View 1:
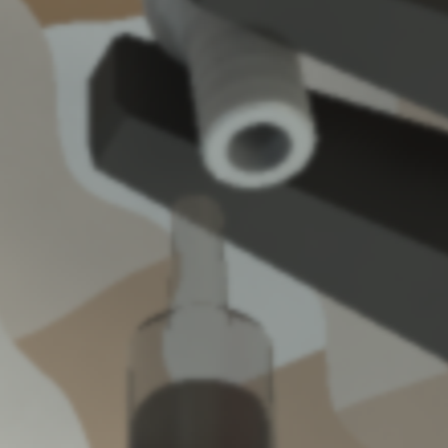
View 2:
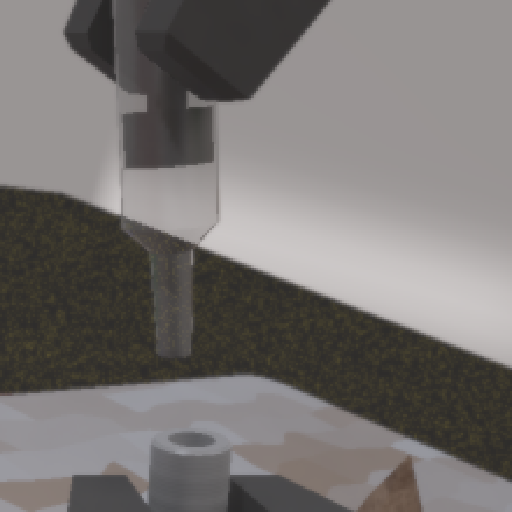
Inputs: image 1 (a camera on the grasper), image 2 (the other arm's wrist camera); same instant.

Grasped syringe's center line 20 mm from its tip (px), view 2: (169, 184)
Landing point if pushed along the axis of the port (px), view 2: (170, 423)
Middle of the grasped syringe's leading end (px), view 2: (174, 354)
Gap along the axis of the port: 0.88 cm
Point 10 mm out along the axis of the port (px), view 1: (272, 227)

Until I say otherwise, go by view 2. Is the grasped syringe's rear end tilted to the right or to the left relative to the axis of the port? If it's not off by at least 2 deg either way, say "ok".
Left

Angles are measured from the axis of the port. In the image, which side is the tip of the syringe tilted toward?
Right

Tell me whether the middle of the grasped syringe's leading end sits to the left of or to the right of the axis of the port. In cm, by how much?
Left, 0.27 cm

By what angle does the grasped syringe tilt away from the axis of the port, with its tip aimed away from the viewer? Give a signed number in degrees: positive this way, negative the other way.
-2
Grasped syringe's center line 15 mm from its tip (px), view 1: (198, 348)
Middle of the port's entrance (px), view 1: (258, 148)
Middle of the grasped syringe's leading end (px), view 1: (196, 211)
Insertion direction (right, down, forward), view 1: [0.02, -0.76, 0.65]
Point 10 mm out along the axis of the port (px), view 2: (197, 357)
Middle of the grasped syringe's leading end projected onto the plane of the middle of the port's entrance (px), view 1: (186, 141)
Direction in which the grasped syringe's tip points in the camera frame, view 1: [0.09, -0.79, 0.61]
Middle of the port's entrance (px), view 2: (191, 439)

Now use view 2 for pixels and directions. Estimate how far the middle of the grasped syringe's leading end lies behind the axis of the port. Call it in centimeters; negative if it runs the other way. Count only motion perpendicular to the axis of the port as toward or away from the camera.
0.57

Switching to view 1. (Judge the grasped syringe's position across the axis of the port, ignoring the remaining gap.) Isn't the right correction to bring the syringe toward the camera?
No

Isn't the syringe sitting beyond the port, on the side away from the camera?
No
